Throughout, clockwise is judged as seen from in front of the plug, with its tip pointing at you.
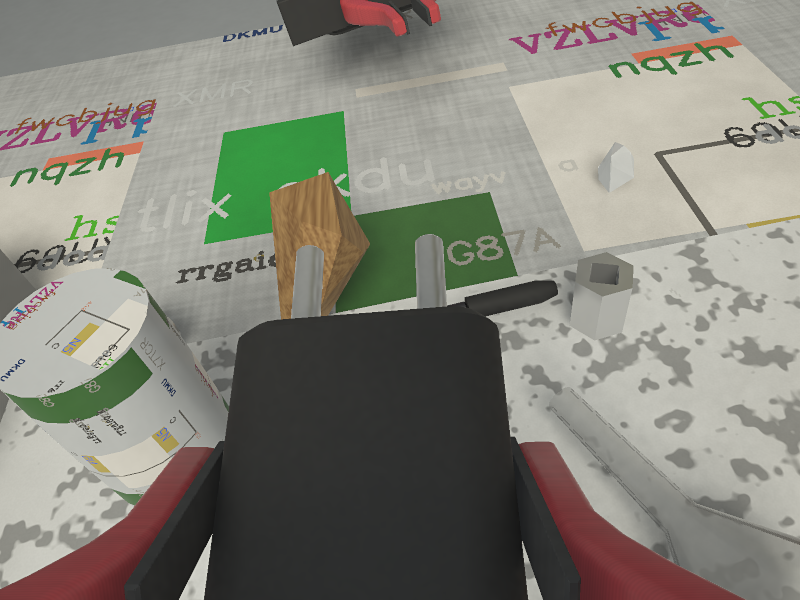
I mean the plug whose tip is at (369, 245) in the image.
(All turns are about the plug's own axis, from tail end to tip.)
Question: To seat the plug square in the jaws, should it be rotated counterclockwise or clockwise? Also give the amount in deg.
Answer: Counterclockwise, 8°
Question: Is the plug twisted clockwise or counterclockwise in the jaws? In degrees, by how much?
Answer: Clockwise, 8°
